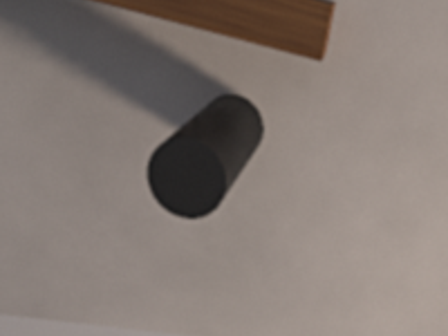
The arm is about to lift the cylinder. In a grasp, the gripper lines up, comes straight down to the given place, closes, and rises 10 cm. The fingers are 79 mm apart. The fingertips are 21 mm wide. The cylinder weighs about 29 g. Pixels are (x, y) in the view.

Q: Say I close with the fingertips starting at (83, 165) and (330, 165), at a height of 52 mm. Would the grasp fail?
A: No.
